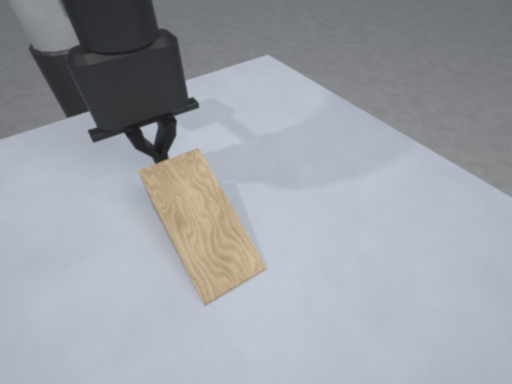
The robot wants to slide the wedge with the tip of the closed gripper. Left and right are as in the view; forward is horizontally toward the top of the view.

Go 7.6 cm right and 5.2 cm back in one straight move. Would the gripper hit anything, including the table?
Yes.
